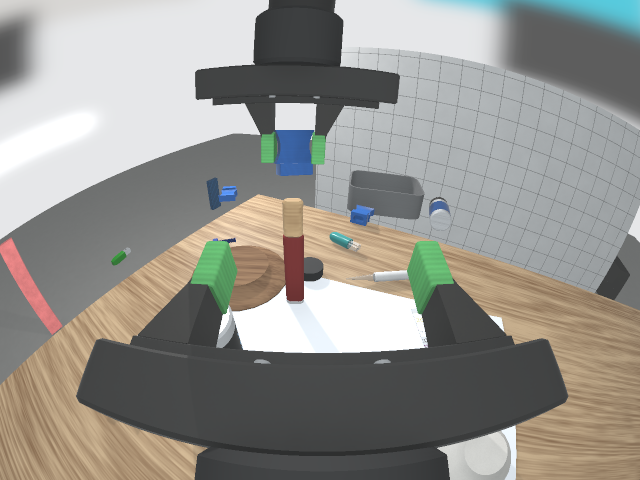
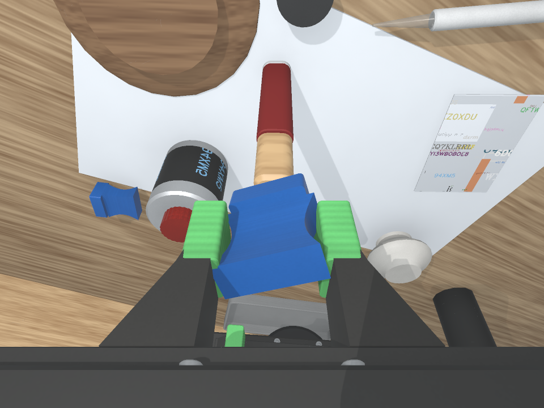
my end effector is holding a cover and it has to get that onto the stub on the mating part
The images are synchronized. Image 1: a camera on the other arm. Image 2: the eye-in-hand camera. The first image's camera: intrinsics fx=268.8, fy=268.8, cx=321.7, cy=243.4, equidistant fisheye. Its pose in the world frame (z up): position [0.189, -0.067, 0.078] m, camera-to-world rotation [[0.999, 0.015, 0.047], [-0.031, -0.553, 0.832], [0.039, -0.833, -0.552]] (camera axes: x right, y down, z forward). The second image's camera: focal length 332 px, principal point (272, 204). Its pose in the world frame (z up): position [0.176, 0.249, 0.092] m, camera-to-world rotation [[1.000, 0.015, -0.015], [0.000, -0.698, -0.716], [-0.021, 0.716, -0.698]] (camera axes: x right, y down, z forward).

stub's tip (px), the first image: (292, 199)
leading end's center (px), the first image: (294, 174)
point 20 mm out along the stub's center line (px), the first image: (292, 178)
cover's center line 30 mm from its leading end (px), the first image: (293, 140)
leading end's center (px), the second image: (274, 204)
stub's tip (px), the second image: (273, 186)
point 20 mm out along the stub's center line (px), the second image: (272, 219)
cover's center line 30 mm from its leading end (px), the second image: (270, 254)
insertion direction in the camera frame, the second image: [0.02, -0.72, 0.70]
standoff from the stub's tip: 20.2 mm
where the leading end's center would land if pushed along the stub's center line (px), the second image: (275, 171)
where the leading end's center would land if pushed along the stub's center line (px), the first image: (294, 195)
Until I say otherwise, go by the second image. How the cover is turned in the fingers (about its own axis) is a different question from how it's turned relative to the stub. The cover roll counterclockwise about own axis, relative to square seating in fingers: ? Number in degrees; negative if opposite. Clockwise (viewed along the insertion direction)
+18
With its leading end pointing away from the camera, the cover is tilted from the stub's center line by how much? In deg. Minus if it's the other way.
+14
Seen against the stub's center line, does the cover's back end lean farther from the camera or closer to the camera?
closer
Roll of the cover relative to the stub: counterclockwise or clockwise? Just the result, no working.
counterclockwise
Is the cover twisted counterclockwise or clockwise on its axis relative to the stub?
counterclockwise
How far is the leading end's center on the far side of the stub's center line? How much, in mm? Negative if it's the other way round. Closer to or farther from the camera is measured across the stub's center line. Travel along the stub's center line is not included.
-9.0
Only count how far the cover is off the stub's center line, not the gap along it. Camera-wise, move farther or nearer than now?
Farther
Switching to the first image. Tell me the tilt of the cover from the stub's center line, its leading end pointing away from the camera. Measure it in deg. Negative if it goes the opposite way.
-14
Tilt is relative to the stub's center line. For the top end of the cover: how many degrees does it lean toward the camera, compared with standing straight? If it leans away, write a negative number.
-14°
